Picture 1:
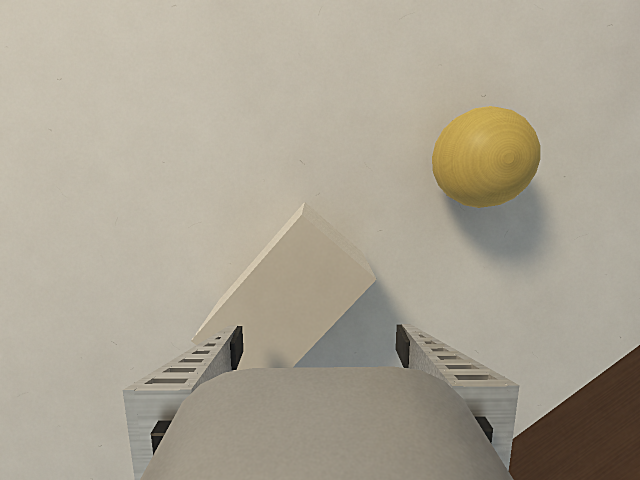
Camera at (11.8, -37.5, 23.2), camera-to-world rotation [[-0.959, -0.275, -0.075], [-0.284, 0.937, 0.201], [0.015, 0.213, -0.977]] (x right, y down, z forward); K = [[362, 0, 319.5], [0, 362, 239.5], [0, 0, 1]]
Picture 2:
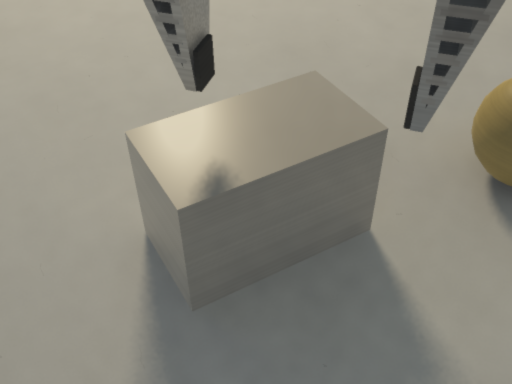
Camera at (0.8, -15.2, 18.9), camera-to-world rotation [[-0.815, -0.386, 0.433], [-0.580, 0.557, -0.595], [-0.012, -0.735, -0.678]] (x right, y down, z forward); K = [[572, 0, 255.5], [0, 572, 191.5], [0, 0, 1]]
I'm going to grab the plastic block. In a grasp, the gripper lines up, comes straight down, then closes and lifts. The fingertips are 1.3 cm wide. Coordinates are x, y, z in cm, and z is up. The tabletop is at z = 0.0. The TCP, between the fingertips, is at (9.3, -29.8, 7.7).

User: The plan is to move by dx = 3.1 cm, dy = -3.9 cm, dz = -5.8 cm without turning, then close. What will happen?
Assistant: It slips out as the fingers close.

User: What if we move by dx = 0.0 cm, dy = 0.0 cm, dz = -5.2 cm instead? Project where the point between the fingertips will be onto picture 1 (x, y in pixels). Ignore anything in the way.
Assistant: (318, 296)

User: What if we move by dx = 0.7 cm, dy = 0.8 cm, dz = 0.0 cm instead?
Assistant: (301, 348)

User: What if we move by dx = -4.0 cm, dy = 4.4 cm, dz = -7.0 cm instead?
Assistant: (356, 360)

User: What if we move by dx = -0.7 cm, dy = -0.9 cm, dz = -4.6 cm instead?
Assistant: (335, 289)

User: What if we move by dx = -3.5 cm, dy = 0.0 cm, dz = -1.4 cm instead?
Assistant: (385, 341)

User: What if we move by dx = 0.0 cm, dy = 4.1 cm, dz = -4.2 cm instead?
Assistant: (299, 364)

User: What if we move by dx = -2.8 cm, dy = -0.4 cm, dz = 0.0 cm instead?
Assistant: (380, 345)
